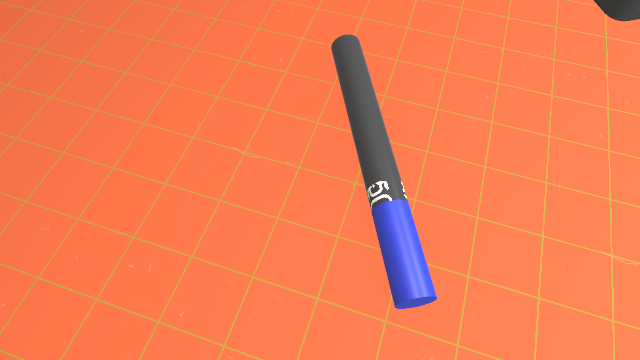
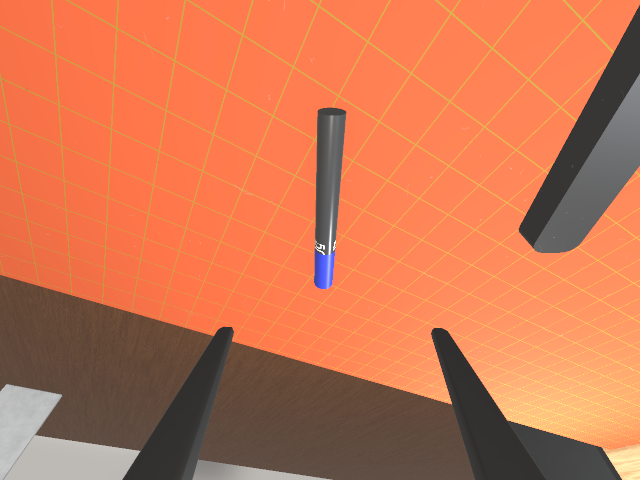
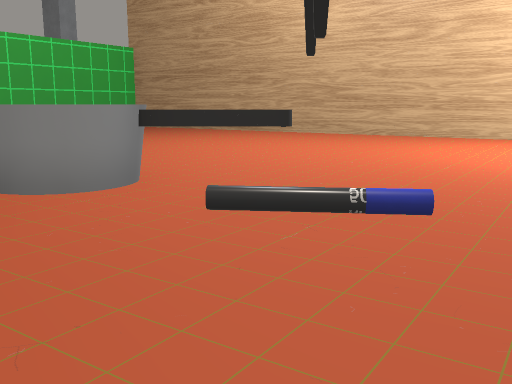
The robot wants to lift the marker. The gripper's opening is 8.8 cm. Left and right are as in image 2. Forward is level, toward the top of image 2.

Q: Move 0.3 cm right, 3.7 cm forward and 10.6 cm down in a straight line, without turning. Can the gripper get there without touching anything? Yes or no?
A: No
